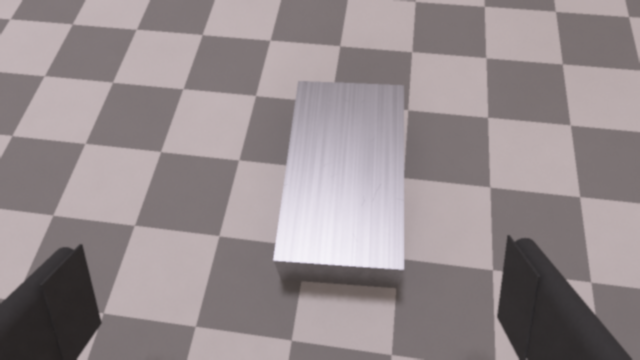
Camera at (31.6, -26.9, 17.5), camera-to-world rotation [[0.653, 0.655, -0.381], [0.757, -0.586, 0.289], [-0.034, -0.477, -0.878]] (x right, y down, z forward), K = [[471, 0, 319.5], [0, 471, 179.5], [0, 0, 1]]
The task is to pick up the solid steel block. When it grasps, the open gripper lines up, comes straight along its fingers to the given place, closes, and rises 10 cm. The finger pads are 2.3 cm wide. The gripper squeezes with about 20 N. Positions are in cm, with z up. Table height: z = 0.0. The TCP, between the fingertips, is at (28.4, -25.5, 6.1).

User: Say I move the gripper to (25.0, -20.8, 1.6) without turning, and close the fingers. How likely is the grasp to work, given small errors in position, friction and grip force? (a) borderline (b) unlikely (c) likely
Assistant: c
